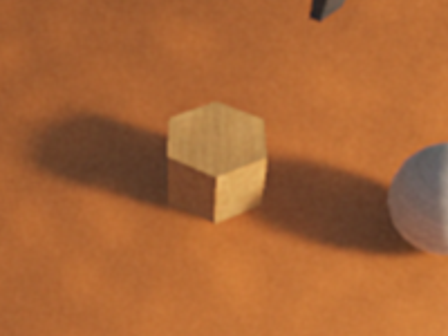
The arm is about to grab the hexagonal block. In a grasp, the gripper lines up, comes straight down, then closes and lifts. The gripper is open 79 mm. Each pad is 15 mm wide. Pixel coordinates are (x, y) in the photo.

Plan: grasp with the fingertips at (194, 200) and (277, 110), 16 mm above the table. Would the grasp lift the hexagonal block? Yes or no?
Yes
